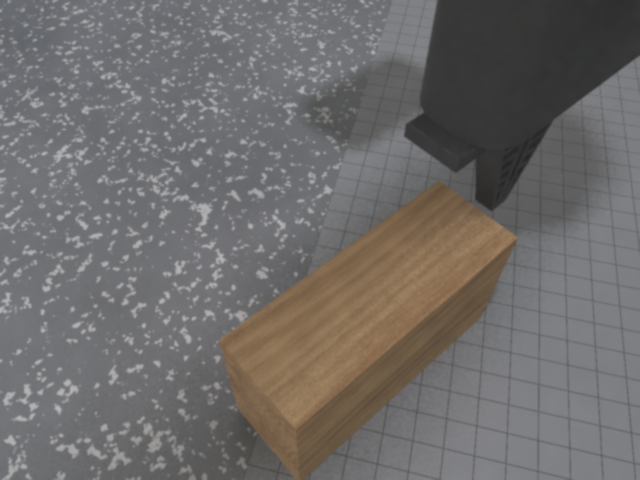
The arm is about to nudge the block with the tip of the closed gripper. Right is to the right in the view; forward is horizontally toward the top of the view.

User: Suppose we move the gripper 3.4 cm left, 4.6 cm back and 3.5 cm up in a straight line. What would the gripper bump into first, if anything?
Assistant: The block
